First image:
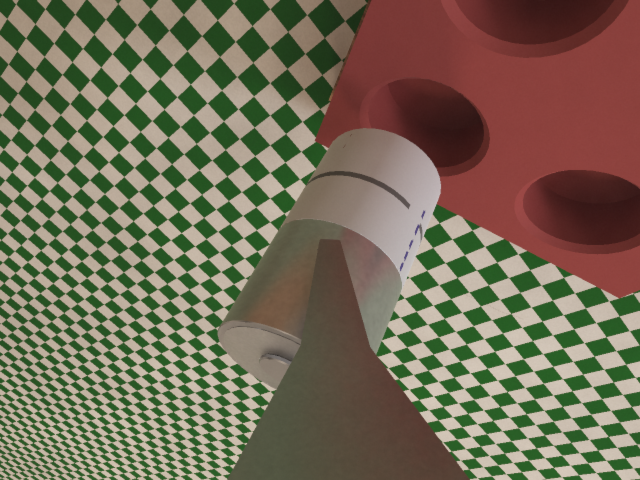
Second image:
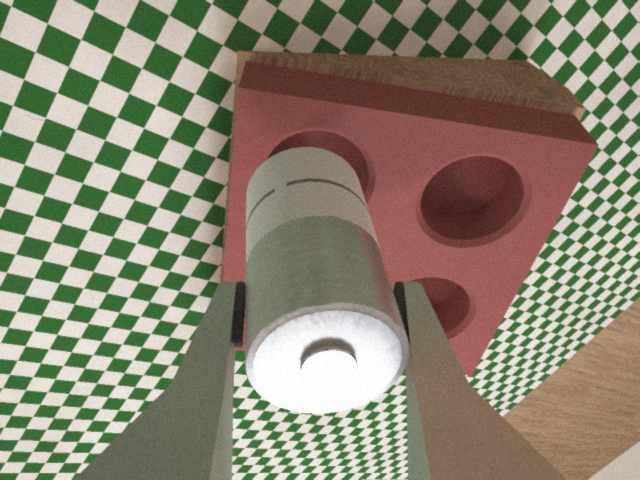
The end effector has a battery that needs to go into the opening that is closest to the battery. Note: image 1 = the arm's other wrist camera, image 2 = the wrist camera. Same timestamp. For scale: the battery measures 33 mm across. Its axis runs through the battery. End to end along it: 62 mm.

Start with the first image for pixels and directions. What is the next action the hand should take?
Tilt the battery's rear end 6° away from the viewer, pivoting on its tip. Move the battery 5.1 mm to the right and 3.6 mm toward the viewer. Then guide it straight in.
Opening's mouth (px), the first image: x=421, y=131
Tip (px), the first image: x=382, y=176
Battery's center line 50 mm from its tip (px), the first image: x=306, y=325
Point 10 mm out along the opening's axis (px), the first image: x=410, y=156
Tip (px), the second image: x=304, y=197
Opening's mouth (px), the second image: x=316, y=181
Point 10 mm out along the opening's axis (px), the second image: x=316, y=199
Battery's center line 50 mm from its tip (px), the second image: x=322, y=324
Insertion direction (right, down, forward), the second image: [0.00, -0.63, 0.78]
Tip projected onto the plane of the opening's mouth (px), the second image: x=305, y=166
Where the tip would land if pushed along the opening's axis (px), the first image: x=401, y=132
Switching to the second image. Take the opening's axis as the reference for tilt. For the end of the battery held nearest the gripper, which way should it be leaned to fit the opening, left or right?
left
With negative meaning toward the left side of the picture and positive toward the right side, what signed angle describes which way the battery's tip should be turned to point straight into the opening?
+6°
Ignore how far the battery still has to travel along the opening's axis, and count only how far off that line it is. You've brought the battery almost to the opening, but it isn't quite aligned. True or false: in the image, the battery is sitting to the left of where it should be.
True
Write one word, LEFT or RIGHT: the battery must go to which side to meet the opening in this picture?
RIGHT
